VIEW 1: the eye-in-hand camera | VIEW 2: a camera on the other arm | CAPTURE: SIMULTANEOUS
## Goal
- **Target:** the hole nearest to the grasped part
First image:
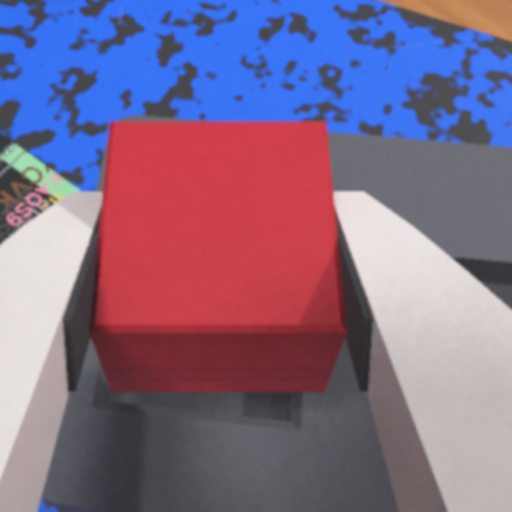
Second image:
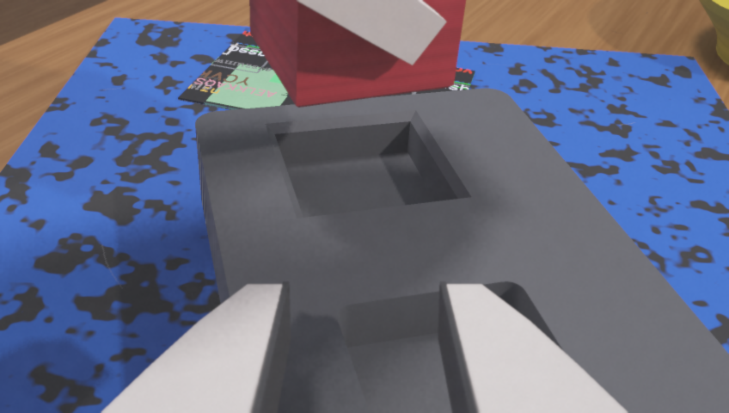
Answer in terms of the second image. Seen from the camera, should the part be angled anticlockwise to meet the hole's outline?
No
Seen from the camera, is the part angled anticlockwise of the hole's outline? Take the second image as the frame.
Yes
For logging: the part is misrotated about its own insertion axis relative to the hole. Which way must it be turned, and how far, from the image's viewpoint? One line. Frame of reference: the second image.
clockwise 6 degrees
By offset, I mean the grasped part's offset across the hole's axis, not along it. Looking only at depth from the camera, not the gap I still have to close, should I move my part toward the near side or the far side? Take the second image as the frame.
Toward the far side.
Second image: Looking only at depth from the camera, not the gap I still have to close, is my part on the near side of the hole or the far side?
It's on the near side.
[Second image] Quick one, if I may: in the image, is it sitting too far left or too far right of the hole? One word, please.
left
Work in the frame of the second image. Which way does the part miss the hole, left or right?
left
